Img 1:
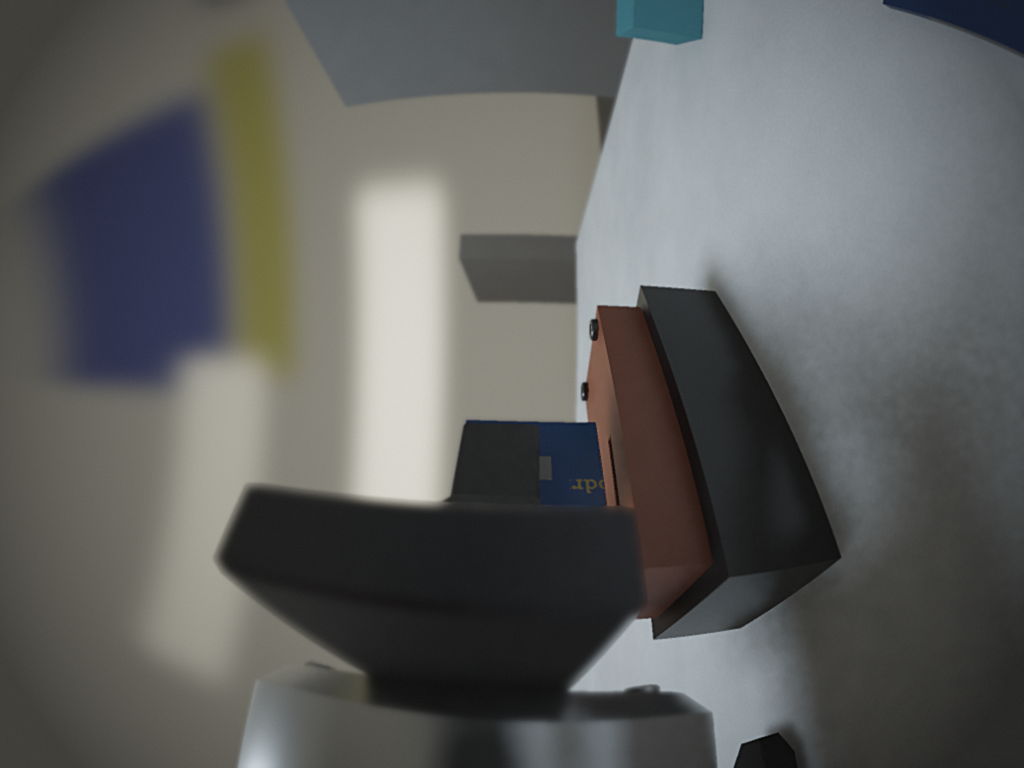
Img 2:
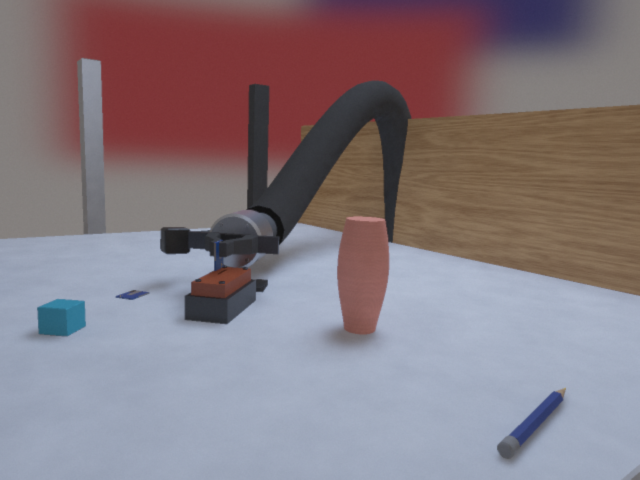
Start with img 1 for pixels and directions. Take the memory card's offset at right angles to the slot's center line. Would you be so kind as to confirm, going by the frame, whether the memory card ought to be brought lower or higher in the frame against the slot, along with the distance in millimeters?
Lower, 3.6 mm
